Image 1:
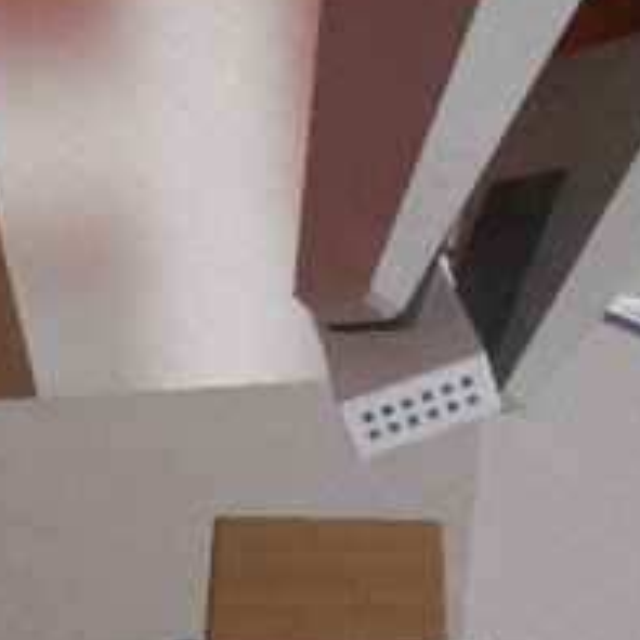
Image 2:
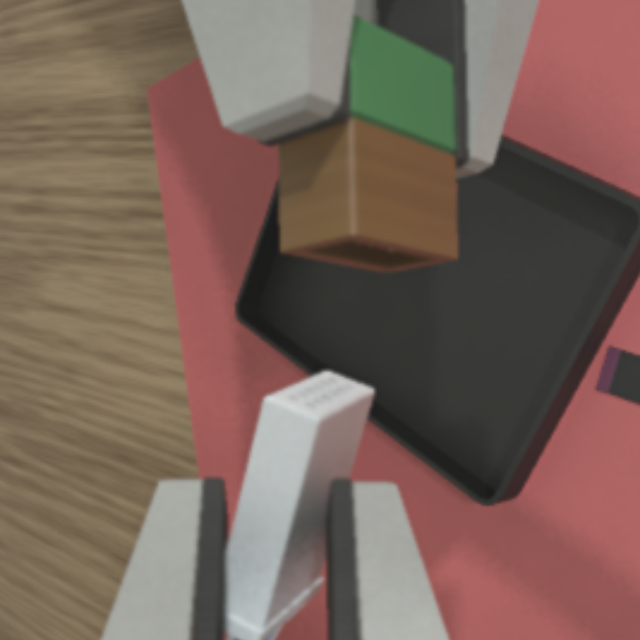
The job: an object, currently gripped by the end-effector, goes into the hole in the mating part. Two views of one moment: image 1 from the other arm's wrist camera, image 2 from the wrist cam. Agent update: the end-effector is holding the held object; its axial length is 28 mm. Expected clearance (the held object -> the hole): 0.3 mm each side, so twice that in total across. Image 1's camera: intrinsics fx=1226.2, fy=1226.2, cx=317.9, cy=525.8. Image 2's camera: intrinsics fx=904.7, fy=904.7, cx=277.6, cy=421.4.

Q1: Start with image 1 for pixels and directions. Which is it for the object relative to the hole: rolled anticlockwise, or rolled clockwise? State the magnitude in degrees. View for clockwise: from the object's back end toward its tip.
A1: 19 degrees clockwise
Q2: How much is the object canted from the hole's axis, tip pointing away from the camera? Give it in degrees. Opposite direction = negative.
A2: -27
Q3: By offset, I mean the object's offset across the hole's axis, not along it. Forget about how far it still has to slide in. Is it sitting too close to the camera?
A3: No
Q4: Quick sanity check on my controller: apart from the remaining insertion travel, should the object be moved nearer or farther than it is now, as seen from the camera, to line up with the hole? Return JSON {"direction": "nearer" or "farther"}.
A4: {"direction": "nearer"}
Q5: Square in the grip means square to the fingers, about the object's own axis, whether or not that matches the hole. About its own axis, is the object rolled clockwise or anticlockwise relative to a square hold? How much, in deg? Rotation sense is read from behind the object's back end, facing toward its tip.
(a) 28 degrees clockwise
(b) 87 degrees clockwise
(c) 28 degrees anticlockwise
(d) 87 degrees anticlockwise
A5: c
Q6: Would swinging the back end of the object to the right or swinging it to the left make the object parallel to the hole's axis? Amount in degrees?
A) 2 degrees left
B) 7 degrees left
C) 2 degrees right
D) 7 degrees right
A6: D
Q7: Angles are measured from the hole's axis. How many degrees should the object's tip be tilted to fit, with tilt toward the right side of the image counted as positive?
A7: -7°
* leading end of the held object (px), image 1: [420, 408]
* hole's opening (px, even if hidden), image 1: [327, 550]
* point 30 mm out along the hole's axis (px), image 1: [333, 295]
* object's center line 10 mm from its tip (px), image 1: [404, 364]
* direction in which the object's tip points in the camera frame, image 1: [0.09, 0.53, -0.84]
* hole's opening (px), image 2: [371, 255]
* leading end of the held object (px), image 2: [322, 392]
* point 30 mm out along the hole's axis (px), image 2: [377, 514]
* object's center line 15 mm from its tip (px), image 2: [290, 510]
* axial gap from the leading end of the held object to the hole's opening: 16.1 mm
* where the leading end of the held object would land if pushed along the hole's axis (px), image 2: [319, 245]
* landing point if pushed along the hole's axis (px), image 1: [423, 554]
